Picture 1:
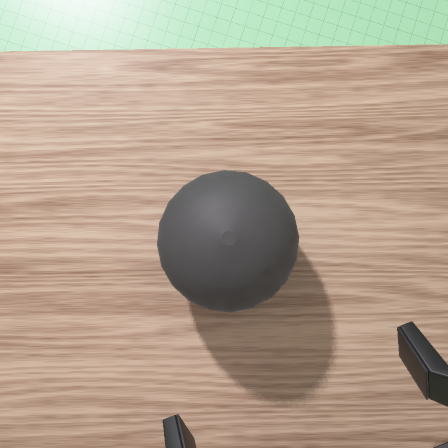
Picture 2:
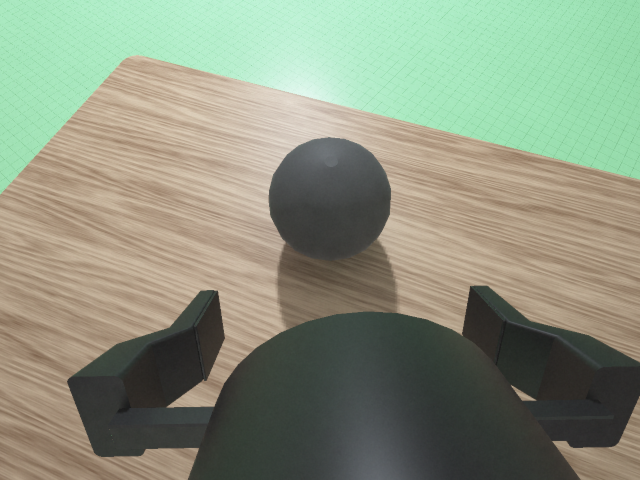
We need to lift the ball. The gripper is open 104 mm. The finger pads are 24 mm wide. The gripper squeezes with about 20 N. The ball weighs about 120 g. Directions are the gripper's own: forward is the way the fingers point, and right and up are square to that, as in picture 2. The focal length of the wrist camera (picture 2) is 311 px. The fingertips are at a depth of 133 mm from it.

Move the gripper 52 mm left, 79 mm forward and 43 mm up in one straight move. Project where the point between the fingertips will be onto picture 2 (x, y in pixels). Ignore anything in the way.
(250, 182)

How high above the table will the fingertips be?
36 mm

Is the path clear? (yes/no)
no
